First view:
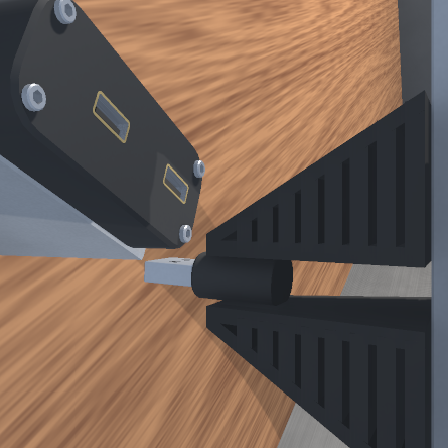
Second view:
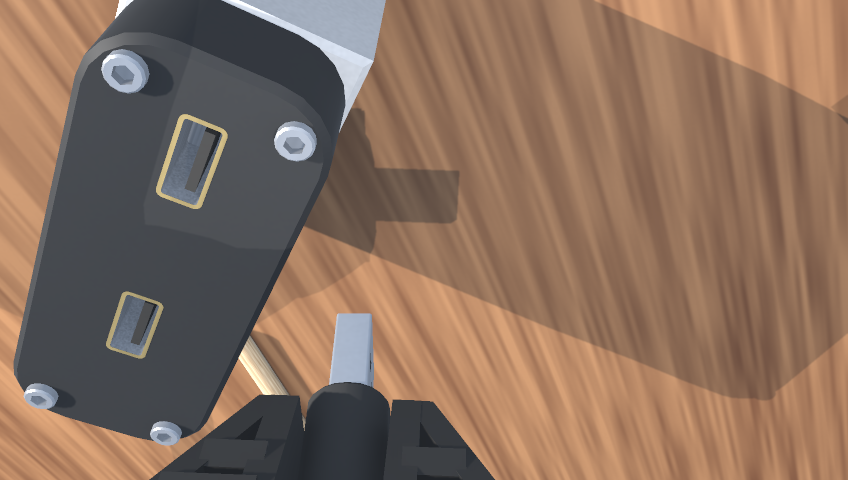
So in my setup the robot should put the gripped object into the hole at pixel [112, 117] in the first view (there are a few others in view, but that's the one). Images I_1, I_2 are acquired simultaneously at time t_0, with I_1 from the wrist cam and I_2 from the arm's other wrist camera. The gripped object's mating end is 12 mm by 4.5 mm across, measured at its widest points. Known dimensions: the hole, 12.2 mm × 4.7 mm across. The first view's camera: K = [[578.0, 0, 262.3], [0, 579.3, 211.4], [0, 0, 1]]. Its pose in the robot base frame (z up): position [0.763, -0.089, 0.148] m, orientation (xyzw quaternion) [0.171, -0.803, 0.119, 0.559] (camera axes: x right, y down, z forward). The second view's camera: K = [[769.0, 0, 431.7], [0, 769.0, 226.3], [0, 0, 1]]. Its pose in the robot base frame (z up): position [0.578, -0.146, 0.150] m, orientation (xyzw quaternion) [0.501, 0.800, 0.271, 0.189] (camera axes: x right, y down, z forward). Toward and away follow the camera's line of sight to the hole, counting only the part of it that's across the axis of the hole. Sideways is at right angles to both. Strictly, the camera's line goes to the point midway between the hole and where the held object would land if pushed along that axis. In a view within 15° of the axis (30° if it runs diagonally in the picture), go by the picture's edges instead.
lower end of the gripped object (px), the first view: (158, 269)
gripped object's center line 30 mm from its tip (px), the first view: (282, 280)
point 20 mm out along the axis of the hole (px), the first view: (192, 112)
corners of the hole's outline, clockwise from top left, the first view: (99, 92), (128, 123), (123, 141), (93, 111)
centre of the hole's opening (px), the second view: (134, 326)
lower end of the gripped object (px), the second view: (356, 343)
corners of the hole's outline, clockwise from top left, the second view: (126, 293), (159, 305), (140, 356), (109, 346)
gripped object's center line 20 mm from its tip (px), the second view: (345, 476)
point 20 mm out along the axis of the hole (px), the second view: (81, 440)
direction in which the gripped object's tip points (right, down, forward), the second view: [-0.01, -0.63, 0.78]
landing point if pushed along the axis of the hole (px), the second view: (362, 302)
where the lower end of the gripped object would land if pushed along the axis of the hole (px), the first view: (128, 268)
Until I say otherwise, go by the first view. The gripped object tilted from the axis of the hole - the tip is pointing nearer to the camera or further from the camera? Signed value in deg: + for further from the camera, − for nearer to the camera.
1
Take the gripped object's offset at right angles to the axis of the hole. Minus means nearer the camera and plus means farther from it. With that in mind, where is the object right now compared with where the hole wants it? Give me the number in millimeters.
+5.4 mm
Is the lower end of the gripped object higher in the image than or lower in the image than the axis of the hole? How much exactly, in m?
lower, 0.0341 m
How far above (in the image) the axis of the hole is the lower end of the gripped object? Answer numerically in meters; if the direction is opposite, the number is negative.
-0.0341
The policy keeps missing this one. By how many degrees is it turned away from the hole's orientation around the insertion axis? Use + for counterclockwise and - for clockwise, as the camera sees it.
25°
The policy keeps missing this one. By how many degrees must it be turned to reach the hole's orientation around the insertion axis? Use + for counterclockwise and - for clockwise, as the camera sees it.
-25°
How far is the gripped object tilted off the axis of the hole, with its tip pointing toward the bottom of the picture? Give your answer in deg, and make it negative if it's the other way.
-3
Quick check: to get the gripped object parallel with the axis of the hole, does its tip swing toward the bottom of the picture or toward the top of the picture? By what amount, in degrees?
down, 3°
